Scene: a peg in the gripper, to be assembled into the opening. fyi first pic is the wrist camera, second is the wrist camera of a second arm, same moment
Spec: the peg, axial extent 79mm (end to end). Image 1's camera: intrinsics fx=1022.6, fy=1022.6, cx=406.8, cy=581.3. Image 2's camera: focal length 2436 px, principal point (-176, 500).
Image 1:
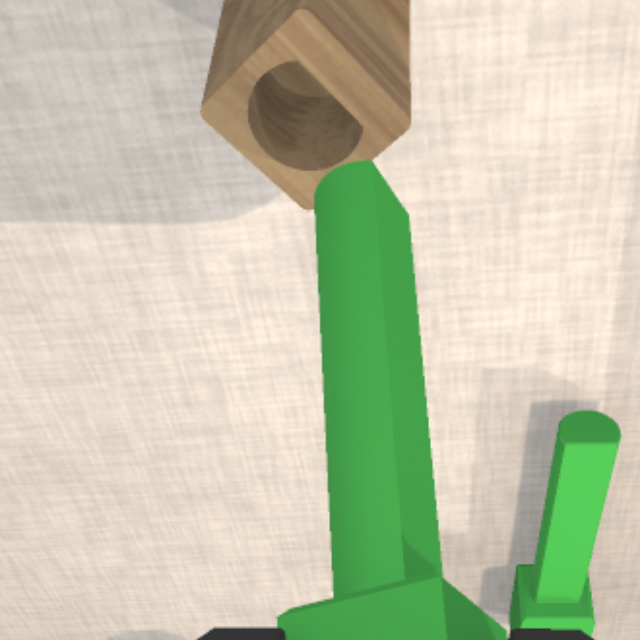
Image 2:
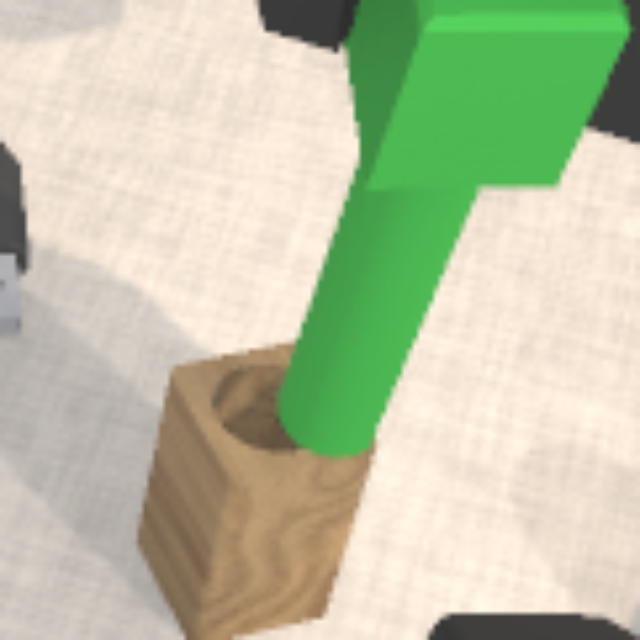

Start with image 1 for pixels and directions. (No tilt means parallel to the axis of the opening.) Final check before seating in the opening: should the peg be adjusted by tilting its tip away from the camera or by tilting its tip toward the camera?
It should be adjusted by tilting its tip 12° away from the camera.
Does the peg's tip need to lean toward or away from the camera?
It needs to lean away from the camera.
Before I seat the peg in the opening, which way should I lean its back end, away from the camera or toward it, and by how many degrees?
Toward the camera, by 12 degrees.
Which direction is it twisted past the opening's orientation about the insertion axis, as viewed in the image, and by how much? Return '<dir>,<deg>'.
clockwise,16
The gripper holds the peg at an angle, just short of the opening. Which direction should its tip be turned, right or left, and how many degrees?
Right, 6 degrees
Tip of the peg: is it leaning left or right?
Left.
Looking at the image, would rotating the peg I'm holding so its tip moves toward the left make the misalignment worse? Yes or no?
Yes
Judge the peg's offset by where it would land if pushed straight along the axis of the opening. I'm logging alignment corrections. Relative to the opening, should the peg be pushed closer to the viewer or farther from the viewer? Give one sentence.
It should be pushed closer to the viewer.
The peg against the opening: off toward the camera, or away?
away
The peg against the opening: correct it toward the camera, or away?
toward the camera
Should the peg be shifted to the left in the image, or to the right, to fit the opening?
It should be shifted to the left.
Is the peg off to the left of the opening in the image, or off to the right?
It's off to the right.
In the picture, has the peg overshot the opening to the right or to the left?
It has overshot to the right.
